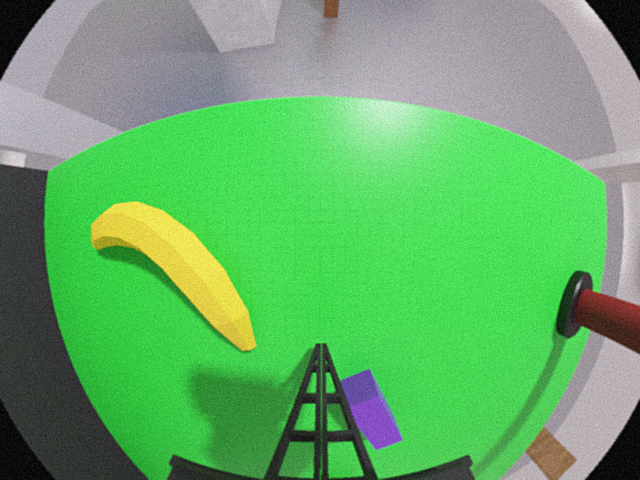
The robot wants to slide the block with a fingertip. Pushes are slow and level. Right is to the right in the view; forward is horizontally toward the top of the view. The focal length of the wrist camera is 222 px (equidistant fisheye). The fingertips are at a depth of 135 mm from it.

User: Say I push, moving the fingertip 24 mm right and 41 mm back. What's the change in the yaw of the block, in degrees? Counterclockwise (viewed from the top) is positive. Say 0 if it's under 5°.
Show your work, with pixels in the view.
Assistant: The push goes from (321, 345) to (353, 389).
In the view, it goes mostly down.
The center of mass is at (373, 412).
The push's line passes through the center of mass.
Pushing down, through the center of mass, slides it with almost no turn.
Answer: 0

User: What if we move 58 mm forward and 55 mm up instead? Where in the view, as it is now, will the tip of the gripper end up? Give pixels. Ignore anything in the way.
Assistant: (321, 283)

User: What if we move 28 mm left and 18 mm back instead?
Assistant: (281, 365)
